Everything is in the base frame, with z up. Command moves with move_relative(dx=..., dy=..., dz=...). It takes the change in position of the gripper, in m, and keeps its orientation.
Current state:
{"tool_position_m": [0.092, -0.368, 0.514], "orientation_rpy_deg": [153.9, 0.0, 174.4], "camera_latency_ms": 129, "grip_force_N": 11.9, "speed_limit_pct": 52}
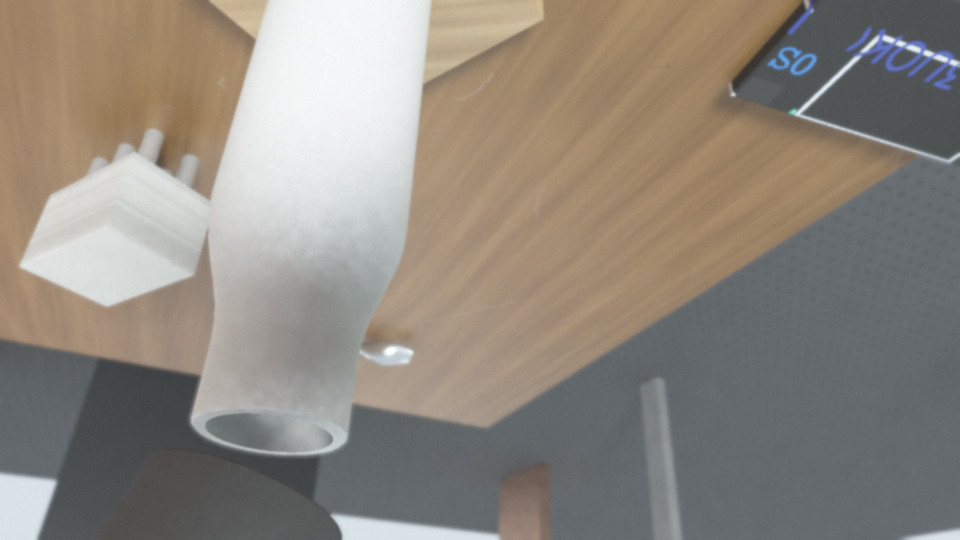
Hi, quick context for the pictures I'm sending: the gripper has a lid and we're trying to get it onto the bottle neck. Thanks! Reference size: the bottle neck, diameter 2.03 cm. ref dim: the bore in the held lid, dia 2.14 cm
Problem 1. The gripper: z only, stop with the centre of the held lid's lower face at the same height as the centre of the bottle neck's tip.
move_relative(dx=0.000, dy=0.000, dz=-0.010)

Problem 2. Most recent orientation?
[153.9, 0.0, 174.4]
